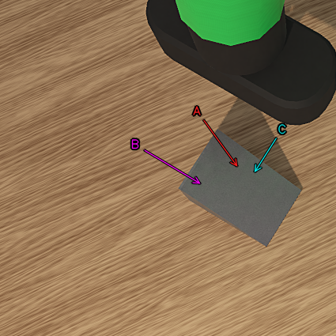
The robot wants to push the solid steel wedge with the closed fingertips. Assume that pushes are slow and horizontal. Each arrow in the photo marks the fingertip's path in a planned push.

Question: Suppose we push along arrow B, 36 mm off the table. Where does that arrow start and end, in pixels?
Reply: From (144, 150) to (199, 183)

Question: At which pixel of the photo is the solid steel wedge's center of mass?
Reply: (232, 184)

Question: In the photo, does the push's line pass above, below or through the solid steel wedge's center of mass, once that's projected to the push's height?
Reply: Below it

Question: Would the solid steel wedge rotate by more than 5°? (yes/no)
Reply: yes
